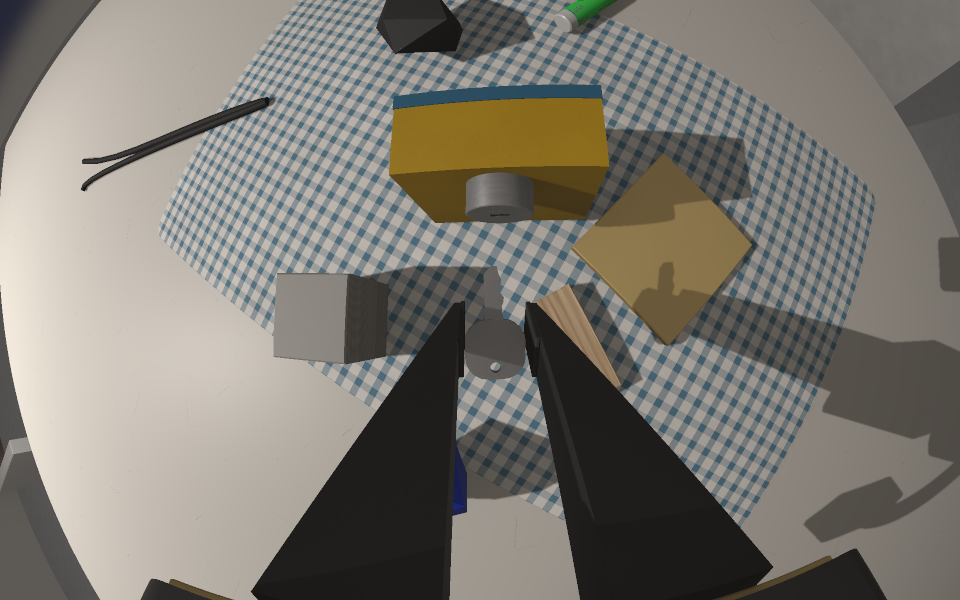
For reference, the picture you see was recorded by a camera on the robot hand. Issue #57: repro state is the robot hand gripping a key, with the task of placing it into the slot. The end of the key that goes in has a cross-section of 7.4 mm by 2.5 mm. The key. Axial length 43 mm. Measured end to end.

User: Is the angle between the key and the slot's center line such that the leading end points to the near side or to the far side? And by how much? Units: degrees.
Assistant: Near side, 7 degrees
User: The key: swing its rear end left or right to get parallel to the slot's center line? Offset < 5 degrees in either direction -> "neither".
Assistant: neither
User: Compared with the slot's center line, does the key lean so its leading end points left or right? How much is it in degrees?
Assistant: Left, 1 degree
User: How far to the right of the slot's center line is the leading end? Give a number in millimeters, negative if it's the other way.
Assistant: -2.7
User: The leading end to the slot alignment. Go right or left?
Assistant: Right
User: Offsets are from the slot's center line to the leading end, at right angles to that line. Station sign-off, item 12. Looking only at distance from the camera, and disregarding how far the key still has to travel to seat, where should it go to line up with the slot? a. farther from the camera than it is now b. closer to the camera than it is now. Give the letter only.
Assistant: a
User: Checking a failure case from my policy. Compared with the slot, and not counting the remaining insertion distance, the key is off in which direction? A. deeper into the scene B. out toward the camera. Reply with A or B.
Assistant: B
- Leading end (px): [493, 266]
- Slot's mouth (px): [499, 215]
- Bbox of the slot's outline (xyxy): [490, 213, 509, 216]
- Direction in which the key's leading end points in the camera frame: [-0.02, -1.00, -0.06]
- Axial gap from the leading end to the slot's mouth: 23.6 mm
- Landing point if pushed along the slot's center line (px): [493, 205]
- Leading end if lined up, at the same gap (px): [500, 271]
